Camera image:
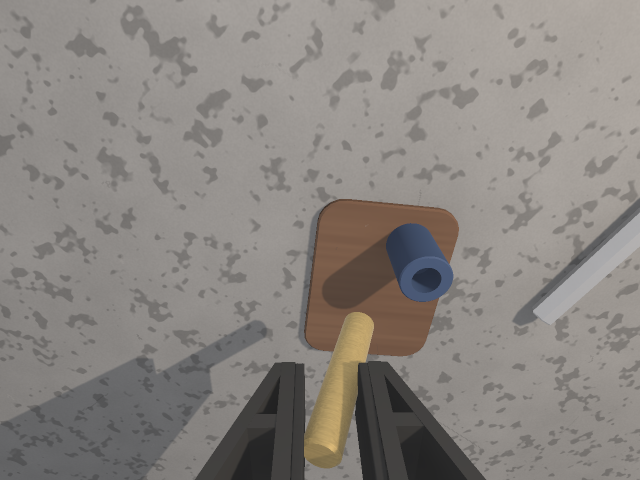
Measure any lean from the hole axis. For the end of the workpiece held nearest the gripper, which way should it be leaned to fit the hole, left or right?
right
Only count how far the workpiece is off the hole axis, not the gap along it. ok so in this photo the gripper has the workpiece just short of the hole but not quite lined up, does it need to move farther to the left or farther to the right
farther to the right
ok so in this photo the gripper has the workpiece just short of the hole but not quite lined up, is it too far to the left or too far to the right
too far to the left
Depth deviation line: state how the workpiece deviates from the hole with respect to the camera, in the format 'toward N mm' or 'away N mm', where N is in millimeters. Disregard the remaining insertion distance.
away 2.6 mm
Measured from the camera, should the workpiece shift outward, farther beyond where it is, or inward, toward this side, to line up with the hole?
Inward
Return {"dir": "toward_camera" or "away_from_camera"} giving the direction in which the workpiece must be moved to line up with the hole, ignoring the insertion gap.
{"dir": "toward_camera"}
